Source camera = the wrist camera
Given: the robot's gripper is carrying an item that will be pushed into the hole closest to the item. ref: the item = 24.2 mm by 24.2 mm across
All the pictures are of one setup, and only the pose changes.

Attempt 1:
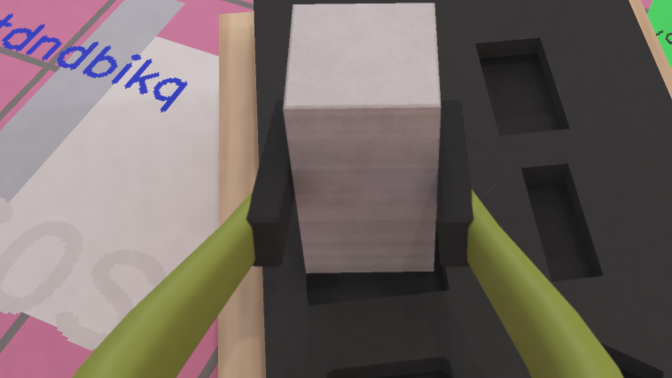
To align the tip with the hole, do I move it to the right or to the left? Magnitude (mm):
0 mm
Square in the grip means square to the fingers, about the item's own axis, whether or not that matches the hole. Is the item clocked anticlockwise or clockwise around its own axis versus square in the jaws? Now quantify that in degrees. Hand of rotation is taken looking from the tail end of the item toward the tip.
1° anticlockwise
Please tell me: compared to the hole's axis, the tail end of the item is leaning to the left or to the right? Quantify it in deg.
0°
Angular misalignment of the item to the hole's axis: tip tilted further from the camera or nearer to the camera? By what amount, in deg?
0°
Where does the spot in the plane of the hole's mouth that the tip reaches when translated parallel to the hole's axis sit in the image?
[370, 231]

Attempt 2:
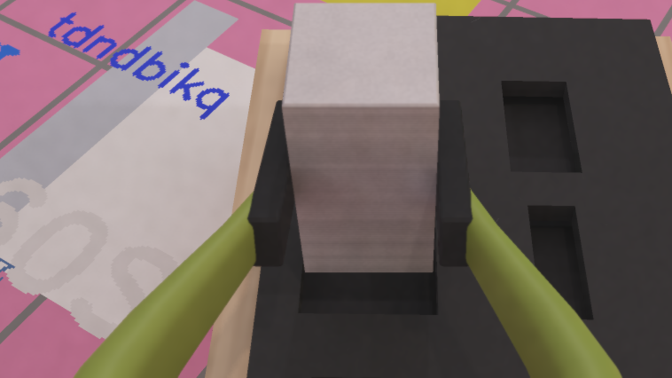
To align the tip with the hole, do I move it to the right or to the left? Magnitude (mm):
0 mm
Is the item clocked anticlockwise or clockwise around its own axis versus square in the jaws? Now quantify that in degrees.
0°
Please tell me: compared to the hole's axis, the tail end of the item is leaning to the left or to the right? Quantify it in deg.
1° left
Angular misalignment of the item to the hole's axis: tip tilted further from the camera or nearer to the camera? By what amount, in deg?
2° further
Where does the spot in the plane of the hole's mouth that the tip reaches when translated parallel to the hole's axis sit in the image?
[370, 248]

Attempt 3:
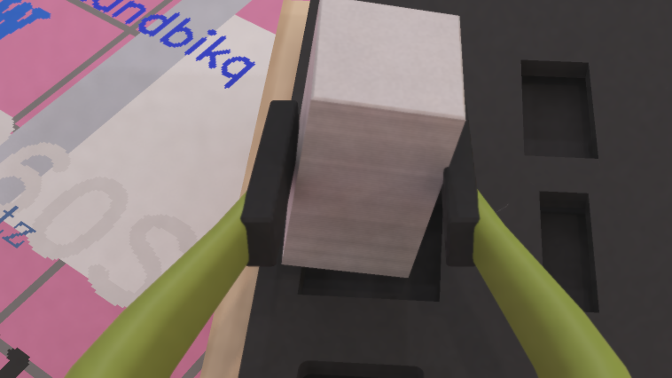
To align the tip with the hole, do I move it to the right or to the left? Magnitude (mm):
5 mm right
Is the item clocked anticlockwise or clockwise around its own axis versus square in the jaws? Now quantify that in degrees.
0°
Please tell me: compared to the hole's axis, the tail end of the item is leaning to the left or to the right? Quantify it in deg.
11° right
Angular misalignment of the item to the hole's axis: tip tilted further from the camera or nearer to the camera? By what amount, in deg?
1° further
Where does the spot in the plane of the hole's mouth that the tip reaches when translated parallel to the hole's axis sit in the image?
[348, 231]

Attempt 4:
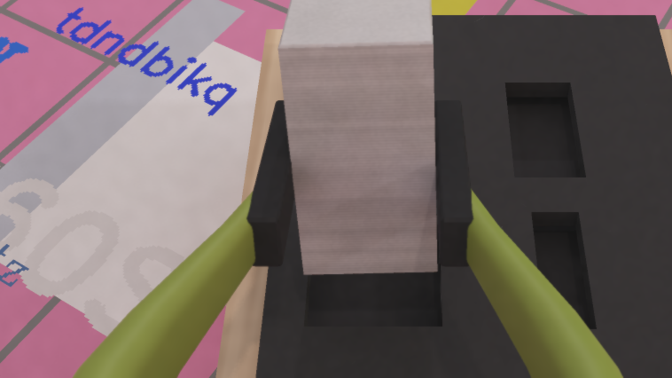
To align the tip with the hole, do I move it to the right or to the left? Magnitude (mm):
0 mm
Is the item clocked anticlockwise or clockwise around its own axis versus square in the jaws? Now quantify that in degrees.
0°
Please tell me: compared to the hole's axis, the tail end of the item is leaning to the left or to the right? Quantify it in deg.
1° left
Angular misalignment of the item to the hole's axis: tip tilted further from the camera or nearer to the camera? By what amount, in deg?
16° nearer
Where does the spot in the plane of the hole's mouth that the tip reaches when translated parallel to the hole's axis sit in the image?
[374, 276]

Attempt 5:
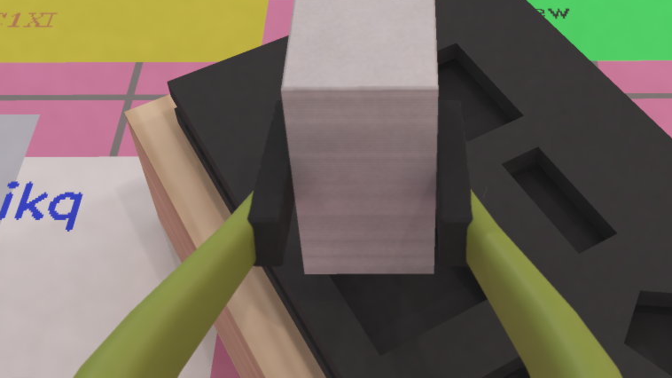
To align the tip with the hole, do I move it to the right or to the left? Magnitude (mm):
7 mm right
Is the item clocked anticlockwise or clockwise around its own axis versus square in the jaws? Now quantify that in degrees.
0°
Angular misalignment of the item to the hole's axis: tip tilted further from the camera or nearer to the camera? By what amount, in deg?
4° nearer
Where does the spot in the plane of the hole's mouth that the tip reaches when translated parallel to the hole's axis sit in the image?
[373, 261]

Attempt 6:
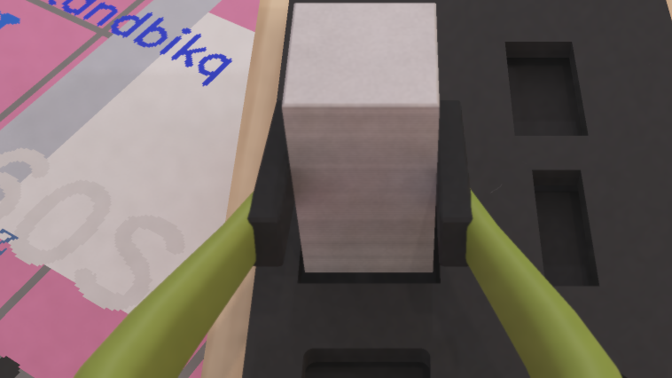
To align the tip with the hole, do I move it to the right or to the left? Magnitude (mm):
0 mm
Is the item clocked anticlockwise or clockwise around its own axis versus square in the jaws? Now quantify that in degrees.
0°
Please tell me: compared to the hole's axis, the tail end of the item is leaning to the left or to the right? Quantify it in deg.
0°
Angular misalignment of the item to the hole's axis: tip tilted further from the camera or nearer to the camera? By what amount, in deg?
0°
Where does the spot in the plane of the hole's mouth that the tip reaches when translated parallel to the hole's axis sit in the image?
[370, 225]

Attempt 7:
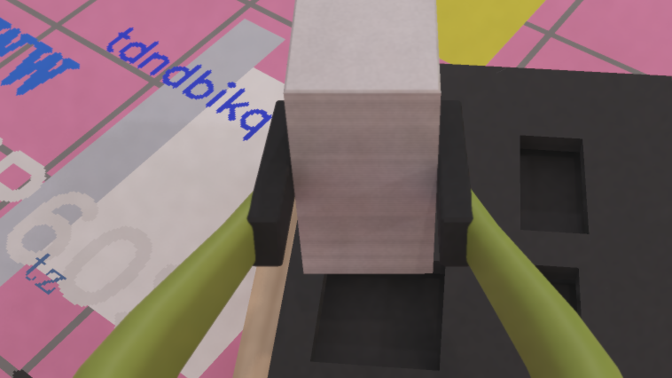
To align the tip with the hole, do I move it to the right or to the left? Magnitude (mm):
2 mm right
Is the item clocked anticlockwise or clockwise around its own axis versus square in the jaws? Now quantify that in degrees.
0°
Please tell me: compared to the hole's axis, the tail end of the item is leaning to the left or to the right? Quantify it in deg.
1° right
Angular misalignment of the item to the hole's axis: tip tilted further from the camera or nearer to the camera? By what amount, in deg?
4° nearer
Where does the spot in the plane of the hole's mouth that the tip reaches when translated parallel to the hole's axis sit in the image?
[373, 303]

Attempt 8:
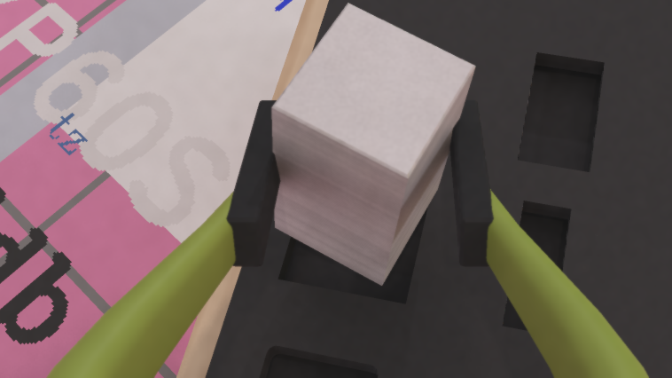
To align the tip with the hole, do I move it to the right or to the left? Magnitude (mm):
1 mm left
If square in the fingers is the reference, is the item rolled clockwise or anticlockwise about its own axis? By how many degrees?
28° clockwise
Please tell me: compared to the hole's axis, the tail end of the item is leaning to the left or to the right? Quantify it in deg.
8° right
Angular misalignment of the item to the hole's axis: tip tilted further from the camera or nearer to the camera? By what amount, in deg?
3° further
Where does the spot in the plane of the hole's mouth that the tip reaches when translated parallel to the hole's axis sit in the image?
[362, 231]
